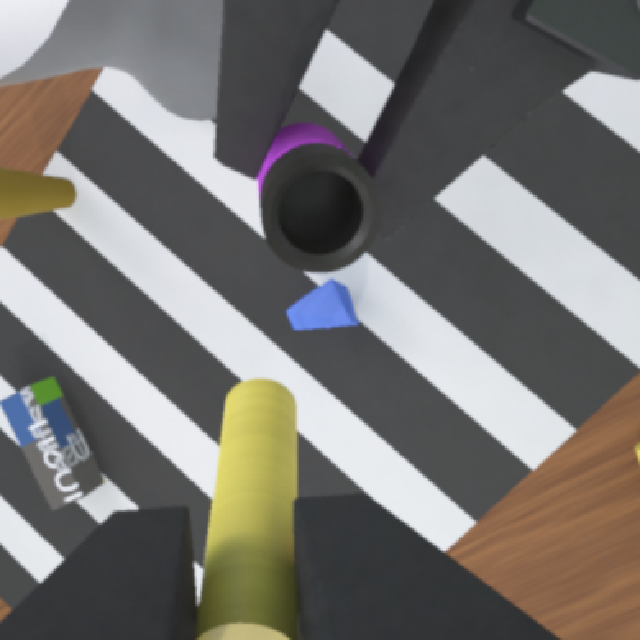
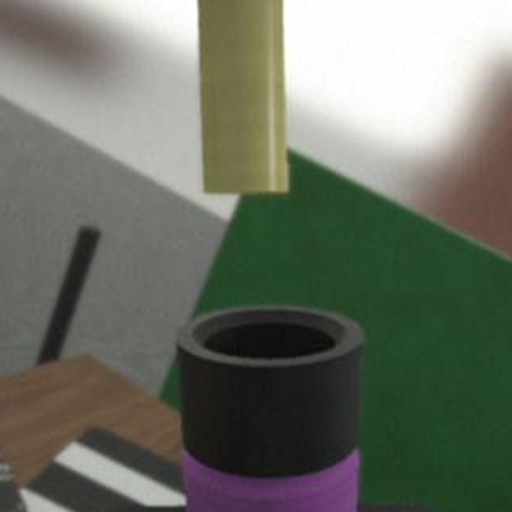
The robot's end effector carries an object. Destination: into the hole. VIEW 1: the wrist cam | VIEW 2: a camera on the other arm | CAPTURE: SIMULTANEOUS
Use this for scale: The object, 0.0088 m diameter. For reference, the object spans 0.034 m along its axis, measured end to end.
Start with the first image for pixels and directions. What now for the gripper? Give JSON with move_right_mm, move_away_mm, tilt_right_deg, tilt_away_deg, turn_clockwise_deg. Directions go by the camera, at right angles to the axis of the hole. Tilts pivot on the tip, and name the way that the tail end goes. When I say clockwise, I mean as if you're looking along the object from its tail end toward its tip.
{"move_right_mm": 11.1, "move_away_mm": -20.4, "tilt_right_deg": 5, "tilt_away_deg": -8, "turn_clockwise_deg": 0}
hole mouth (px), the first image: [321, 215]
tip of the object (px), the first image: [261, 407]
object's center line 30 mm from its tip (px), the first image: [247, 615]
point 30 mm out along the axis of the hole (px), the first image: [357, 300]
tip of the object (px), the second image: [245, 192]
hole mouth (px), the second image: [269, 331]
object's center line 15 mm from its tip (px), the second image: [241, 38]
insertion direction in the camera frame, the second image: [0.00, 0.93, 0.37]
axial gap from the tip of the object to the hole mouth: 8 mm
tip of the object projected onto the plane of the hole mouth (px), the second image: [246, 264]
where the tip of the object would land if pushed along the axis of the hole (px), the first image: [259, 379]
